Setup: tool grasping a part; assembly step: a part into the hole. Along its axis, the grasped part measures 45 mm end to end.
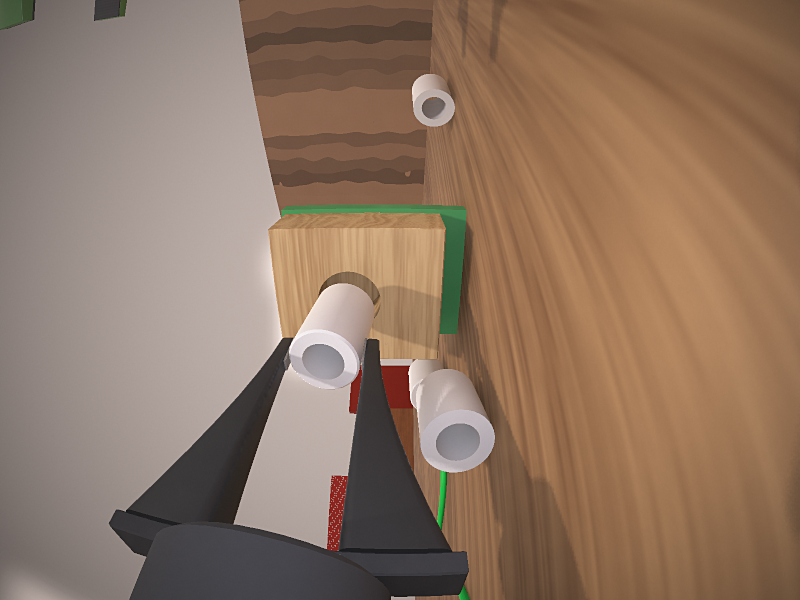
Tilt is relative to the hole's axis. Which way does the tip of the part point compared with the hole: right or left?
Right
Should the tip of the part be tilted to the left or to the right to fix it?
The tip should be tilted to the left.
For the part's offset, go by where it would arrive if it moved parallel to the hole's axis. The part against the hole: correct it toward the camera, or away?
away
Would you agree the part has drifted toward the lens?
Yes
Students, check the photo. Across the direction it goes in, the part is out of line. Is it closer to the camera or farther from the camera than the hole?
Closer
